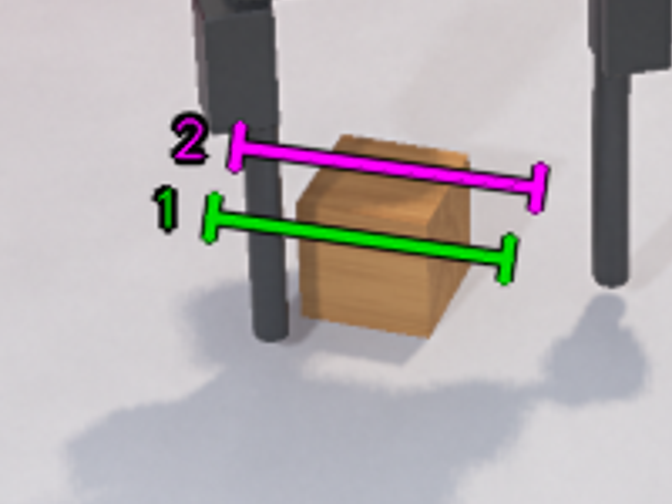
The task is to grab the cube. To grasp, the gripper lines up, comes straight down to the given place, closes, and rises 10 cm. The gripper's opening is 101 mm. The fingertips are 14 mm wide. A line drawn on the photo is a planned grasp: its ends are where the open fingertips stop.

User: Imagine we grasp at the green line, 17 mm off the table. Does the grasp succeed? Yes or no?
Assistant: Yes
